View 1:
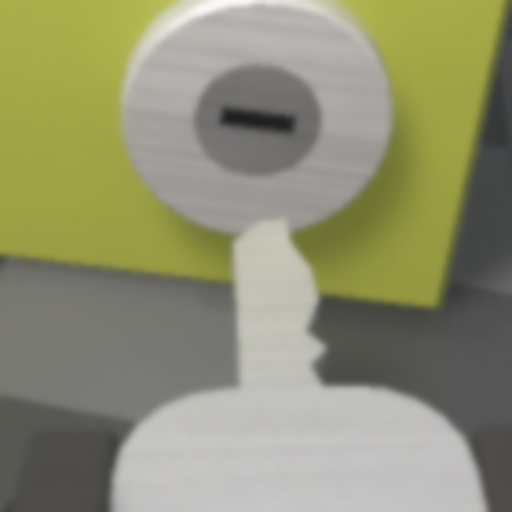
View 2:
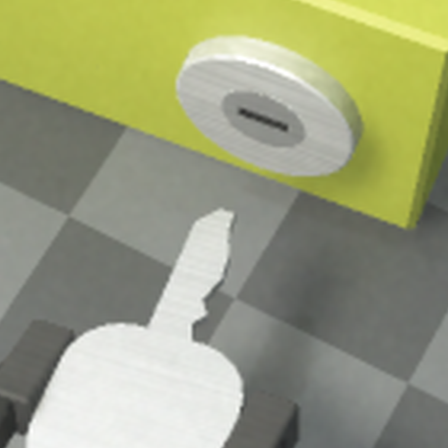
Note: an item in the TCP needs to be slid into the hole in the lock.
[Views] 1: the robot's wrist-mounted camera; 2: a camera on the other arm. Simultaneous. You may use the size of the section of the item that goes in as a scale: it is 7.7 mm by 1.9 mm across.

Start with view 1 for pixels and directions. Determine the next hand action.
Turn the item 9 deg clockwise, as seen from its back end. Move the item 1.1 mm left and 0.8 mm closer to the camera. Then slide it straight in.
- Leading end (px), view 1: (273, 228)
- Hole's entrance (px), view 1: (257, 120)
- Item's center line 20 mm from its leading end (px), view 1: (286, 383)
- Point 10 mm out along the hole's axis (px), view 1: (259, 177)
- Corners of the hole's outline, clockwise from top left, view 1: (222, 106), (296, 116), (293, 134), (219, 124)
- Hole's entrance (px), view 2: (263, 119)
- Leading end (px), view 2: (227, 214)
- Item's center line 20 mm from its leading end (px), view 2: (177, 327)
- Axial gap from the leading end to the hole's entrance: 17.0 mm
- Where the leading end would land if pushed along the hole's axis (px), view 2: (270, 124)
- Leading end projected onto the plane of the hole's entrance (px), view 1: (268, 126)

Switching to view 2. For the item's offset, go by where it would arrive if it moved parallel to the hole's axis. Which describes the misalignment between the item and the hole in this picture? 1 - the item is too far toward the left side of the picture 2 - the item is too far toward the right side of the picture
2

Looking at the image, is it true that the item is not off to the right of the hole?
No
